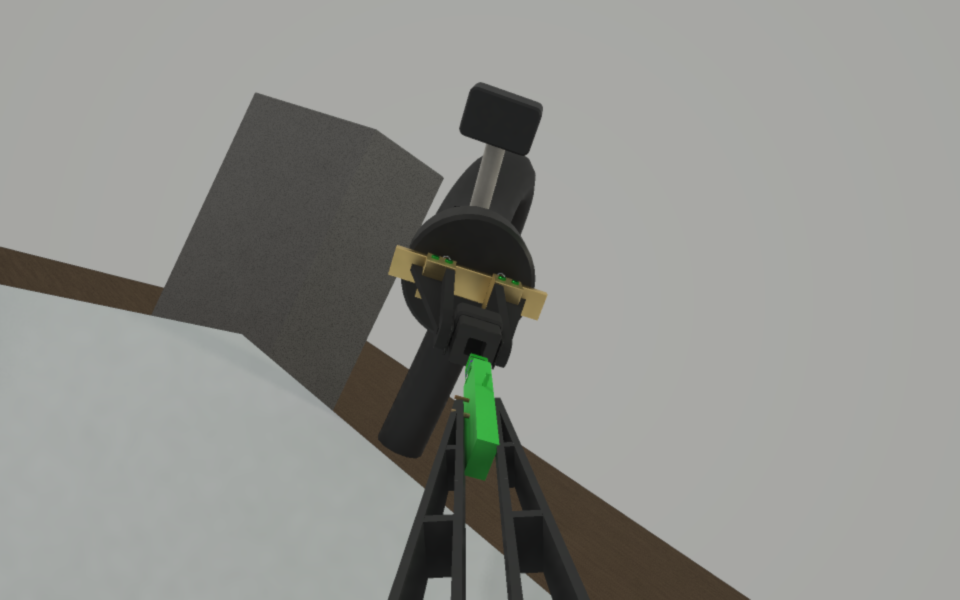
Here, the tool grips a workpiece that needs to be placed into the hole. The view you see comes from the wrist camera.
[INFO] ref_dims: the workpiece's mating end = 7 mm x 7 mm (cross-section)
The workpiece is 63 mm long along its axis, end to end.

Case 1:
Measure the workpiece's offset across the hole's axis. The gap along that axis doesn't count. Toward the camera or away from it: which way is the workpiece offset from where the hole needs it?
Toward
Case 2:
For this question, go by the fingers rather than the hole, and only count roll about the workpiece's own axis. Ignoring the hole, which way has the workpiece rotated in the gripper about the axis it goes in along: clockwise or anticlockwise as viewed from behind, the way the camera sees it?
clockwise
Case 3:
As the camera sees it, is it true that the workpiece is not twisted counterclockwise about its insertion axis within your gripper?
Yes
